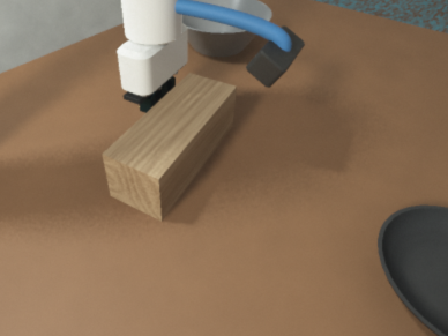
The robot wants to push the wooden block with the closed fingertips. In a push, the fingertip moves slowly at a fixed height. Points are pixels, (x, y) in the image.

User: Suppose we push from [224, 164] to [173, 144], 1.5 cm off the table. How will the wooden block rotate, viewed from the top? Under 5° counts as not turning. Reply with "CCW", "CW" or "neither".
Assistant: neither
